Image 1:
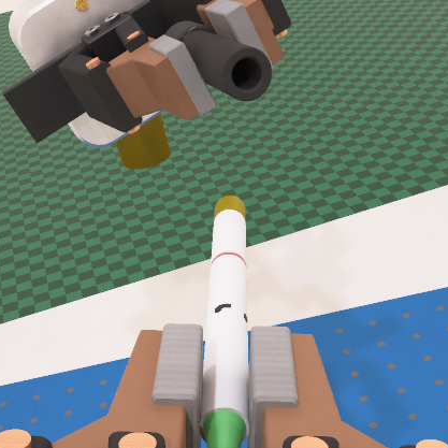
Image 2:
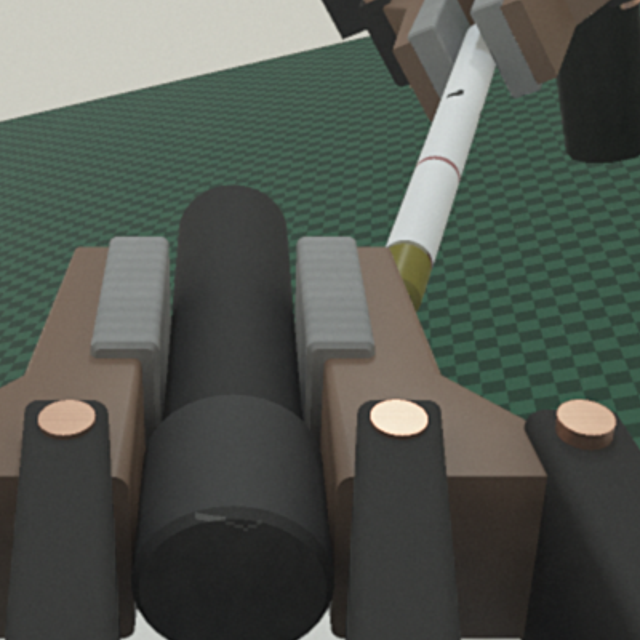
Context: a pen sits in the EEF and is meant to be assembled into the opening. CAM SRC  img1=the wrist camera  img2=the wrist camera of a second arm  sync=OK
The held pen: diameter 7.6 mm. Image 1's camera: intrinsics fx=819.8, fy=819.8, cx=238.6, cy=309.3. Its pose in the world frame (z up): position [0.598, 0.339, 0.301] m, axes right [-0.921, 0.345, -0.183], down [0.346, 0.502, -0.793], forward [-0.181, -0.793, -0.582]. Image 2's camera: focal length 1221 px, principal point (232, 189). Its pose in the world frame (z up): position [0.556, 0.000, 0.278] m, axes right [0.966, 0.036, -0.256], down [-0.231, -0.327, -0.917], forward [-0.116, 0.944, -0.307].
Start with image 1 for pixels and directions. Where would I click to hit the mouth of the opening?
(247, 74)

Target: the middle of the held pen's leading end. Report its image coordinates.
(230, 208)

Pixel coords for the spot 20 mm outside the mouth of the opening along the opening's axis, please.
(275, 86)

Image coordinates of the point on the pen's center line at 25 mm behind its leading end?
(229, 248)

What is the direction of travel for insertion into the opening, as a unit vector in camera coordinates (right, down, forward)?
[-0.32, -0.39, 0.87]

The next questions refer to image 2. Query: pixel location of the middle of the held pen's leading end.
(393, 301)

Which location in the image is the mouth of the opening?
(232, 231)

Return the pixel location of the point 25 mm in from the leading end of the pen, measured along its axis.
(424, 211)

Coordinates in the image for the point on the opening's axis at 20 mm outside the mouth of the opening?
(232, 163)

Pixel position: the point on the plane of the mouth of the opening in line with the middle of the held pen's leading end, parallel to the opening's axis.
(408, 369)

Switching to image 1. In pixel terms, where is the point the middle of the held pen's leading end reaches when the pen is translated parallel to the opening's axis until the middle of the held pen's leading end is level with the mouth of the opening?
(210, 190)

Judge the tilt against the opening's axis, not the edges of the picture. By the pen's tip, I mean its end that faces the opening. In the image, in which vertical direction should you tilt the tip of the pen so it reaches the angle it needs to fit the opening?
Down

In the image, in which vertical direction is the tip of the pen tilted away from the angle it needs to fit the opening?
Up

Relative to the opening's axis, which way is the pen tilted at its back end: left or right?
left

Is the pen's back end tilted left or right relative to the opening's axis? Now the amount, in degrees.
18° left

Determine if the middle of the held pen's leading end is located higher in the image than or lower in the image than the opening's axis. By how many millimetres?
29.6 mm lower

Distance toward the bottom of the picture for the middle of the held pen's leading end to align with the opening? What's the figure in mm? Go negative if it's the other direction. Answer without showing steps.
-29.6

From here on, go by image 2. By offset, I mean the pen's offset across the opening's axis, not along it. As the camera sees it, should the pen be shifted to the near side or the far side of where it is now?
the near side

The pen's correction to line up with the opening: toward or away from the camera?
Toward

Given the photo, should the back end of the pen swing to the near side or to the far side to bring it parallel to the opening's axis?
far side
